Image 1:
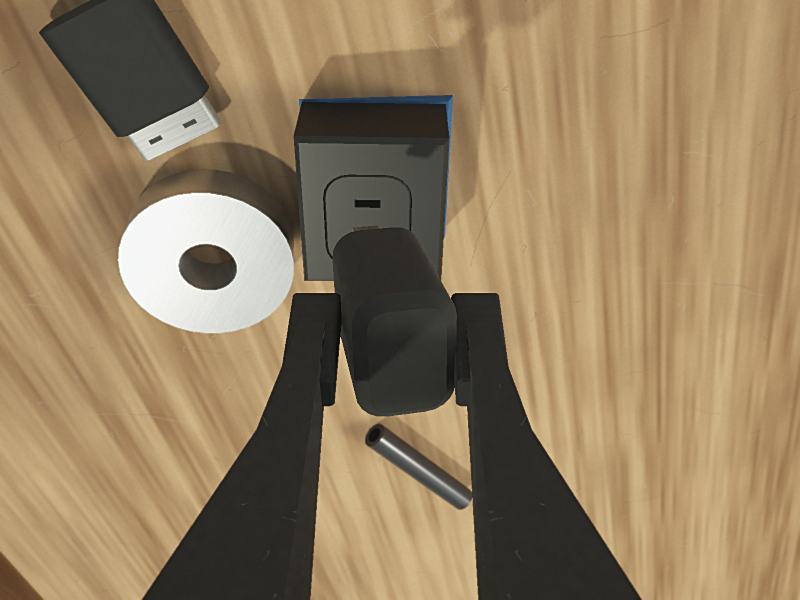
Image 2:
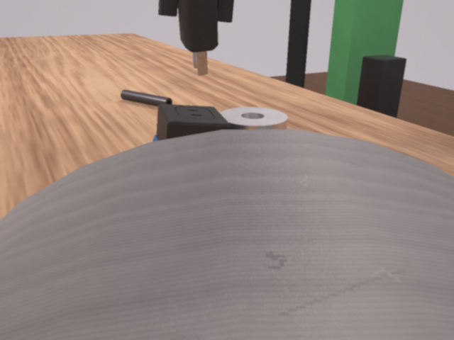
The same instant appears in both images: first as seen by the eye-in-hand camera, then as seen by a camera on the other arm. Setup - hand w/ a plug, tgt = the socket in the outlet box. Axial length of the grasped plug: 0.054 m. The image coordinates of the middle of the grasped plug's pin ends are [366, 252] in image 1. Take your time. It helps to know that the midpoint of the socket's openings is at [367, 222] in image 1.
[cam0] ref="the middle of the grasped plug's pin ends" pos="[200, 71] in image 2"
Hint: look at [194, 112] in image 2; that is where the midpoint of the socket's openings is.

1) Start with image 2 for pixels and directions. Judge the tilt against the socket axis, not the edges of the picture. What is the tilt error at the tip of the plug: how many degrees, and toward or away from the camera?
13° away from the camera
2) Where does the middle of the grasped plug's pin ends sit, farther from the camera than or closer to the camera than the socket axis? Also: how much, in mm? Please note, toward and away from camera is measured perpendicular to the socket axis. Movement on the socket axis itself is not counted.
10.0 mm closer
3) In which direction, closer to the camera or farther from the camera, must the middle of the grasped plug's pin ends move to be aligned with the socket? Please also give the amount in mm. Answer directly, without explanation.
10.0 mm farther
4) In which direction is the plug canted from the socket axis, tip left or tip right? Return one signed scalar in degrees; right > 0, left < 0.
8
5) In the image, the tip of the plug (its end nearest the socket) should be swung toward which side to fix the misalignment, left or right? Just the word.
left
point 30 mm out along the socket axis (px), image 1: [363, 284]
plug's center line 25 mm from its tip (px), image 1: [382, 296]
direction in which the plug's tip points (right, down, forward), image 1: [-0.19, -0.44, 0.88]
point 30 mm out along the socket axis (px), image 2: [198, 68]
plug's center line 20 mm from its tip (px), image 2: [198, 39]
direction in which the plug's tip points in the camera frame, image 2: [0.02, 0.82, 0.57]
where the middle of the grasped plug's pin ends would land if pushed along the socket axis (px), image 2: [196, 116]
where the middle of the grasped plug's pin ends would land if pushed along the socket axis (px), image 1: [369, 192]
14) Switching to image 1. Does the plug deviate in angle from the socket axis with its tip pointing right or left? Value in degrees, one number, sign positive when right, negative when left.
-10
